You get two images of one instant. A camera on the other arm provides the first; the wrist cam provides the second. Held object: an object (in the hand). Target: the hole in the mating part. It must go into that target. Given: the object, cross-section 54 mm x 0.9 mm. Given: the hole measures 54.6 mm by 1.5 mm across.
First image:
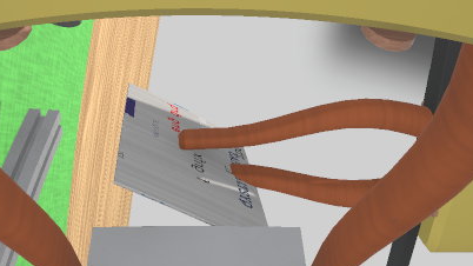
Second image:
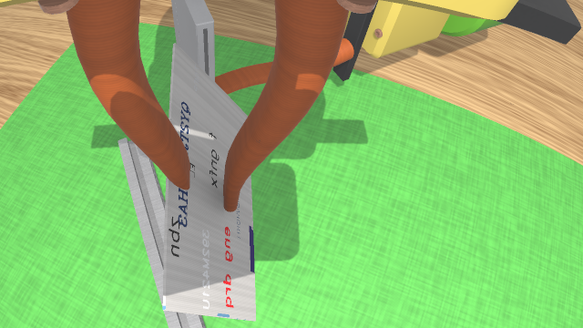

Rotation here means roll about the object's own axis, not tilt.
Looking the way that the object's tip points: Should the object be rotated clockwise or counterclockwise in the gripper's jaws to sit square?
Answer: clockwise

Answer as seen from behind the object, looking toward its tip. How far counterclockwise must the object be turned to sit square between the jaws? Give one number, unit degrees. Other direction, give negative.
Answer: -31

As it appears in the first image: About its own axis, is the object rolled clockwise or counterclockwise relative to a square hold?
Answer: clockwise
